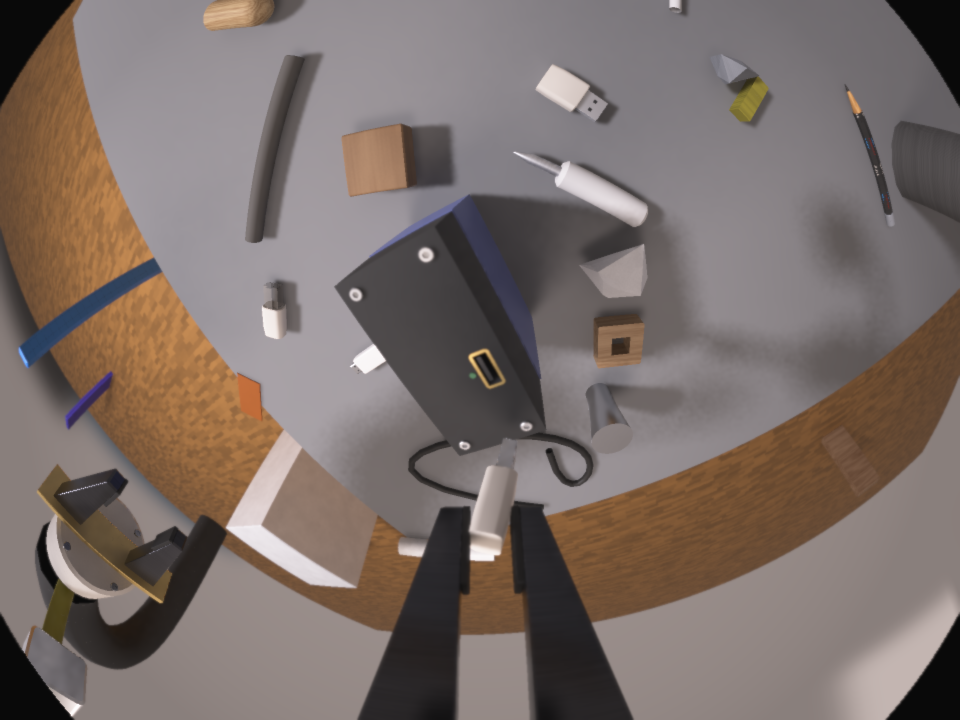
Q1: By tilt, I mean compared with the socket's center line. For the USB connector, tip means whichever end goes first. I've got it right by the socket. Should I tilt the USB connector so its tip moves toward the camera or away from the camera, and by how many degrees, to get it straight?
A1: Tip away from the camera, 5°
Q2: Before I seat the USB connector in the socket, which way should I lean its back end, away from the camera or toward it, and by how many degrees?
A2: Toward the camera, by 5 degrees.
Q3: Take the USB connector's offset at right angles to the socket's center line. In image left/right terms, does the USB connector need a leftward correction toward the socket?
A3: Yes
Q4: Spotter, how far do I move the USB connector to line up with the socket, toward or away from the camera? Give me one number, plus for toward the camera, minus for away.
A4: +22.1 mm
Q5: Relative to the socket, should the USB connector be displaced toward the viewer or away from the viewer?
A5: Toward the viewer
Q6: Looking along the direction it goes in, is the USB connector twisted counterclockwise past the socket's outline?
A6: No.
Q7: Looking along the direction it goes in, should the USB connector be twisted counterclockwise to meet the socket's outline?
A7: Yes.
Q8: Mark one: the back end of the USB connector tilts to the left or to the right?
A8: left
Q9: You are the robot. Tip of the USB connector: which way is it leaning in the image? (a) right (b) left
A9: a
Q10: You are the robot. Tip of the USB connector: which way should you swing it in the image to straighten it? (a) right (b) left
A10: b
